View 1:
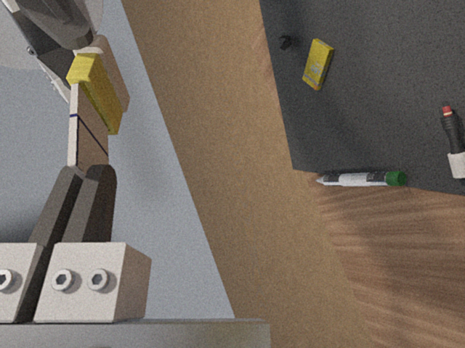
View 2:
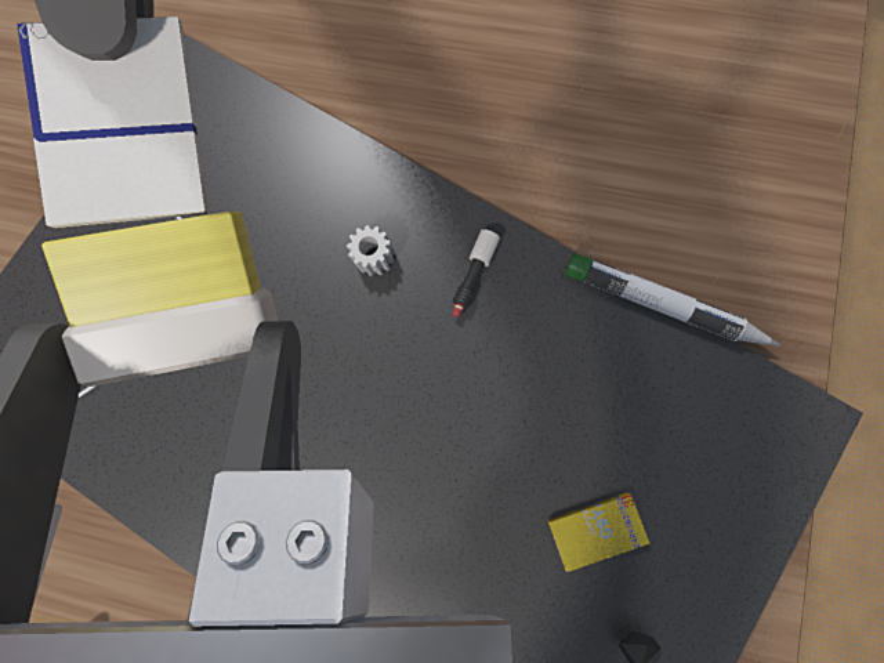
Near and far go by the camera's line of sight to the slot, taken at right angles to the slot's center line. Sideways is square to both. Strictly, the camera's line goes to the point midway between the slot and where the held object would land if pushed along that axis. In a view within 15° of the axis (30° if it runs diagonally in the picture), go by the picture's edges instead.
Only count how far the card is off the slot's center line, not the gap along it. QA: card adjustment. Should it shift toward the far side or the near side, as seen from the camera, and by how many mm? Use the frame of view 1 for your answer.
Far side, 1.9 mm
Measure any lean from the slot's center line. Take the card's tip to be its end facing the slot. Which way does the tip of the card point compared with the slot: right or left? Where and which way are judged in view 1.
Left
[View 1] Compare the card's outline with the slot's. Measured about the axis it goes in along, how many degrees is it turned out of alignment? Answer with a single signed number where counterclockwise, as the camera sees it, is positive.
+2 degrees
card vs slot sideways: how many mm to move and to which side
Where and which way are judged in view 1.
1.2 mm, right
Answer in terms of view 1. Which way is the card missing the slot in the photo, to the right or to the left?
It's missing it to the left.
